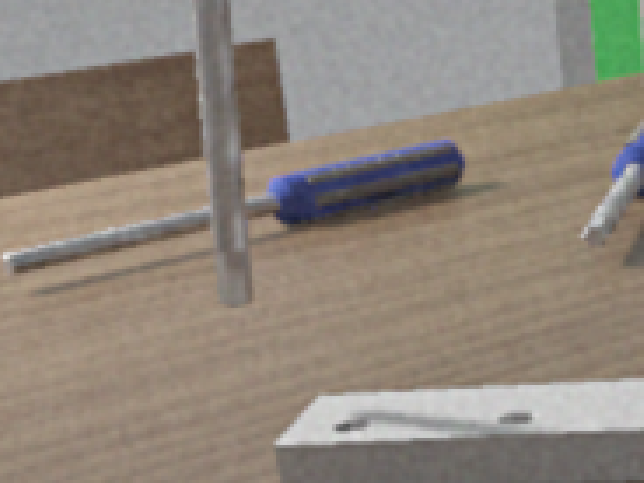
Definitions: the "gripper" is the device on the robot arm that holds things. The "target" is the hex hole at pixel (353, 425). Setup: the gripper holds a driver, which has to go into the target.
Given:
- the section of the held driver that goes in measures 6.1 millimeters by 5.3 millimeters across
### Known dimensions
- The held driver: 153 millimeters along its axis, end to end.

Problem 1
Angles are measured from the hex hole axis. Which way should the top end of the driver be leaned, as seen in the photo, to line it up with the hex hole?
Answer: Left
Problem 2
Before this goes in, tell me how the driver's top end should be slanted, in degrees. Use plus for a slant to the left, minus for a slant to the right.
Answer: +4°
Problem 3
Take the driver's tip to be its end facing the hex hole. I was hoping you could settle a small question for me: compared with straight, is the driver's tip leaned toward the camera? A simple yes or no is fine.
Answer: No
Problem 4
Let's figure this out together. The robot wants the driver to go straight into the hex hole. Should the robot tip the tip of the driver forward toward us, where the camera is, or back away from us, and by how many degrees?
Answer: Forward toward us, 5 degrees.
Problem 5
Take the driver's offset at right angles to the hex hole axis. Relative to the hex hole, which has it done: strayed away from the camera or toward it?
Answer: away
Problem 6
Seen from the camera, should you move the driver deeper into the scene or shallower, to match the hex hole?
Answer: Shallower
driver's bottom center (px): (236, 303)
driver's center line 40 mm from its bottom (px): (216, 67)
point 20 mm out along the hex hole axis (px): (336, 306)
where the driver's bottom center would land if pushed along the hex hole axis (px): (252, 400)
